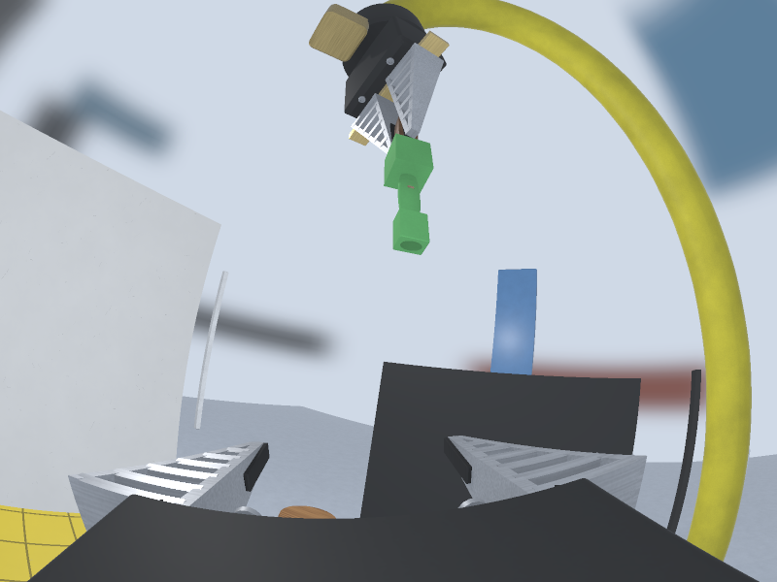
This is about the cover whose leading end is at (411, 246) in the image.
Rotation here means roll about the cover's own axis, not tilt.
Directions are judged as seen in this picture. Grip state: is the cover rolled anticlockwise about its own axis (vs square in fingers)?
Yes

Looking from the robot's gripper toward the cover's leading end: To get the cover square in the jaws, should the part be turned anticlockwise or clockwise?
Anticlockwise

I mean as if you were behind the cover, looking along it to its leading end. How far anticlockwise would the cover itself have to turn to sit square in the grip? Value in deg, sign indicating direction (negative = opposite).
16
